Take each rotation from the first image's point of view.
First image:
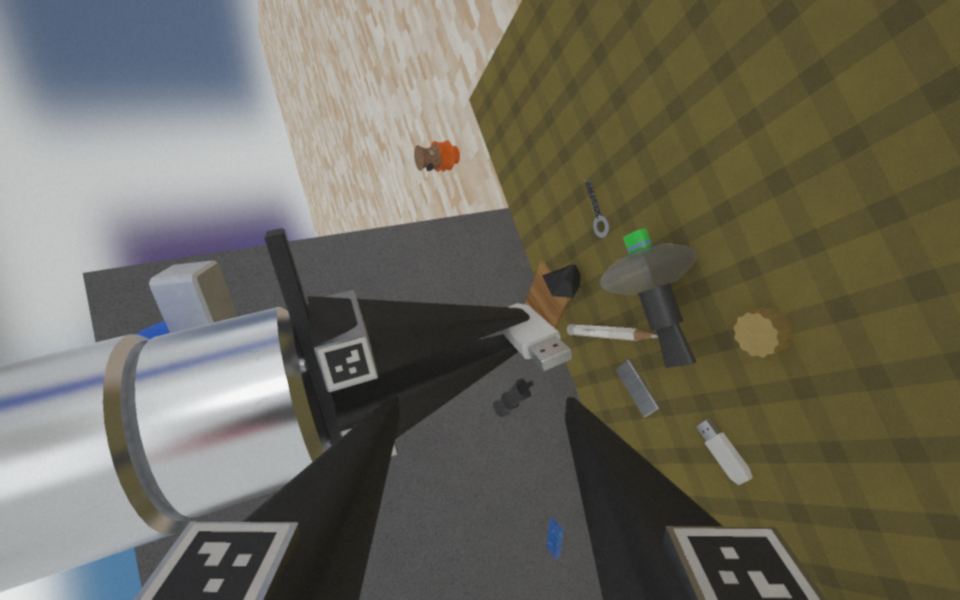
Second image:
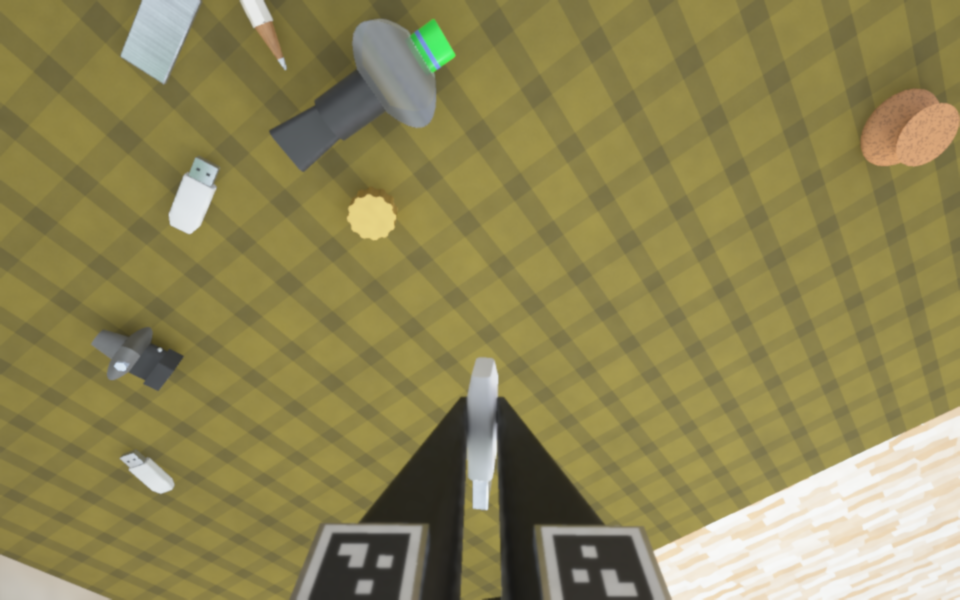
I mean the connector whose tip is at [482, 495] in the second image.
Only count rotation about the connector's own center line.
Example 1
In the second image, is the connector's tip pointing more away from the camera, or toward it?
Away
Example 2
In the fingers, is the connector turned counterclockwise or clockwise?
Counterclockwise
